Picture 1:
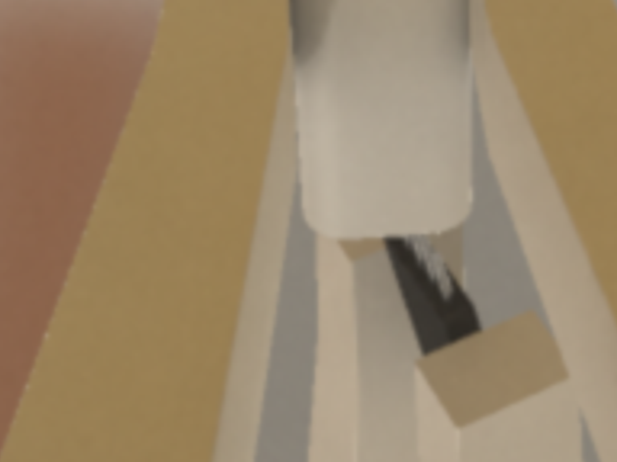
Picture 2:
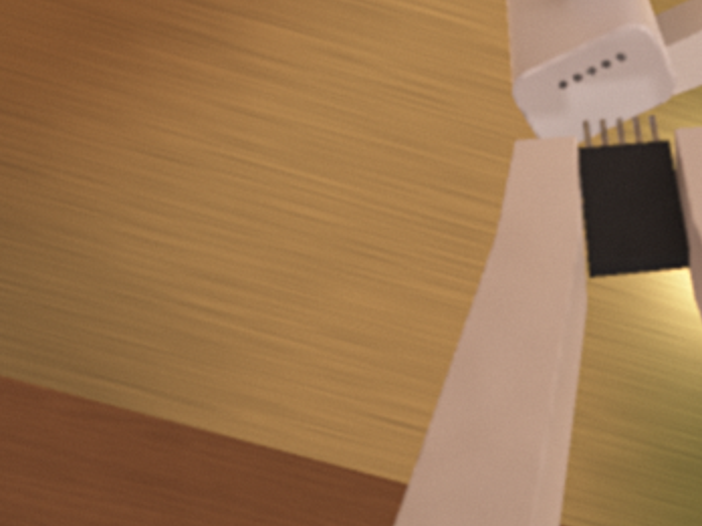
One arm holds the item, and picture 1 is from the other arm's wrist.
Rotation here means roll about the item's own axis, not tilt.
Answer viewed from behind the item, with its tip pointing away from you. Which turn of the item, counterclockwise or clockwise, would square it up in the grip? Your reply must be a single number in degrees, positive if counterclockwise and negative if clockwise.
1

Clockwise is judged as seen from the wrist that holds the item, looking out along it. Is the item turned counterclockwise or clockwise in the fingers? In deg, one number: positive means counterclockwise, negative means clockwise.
-1
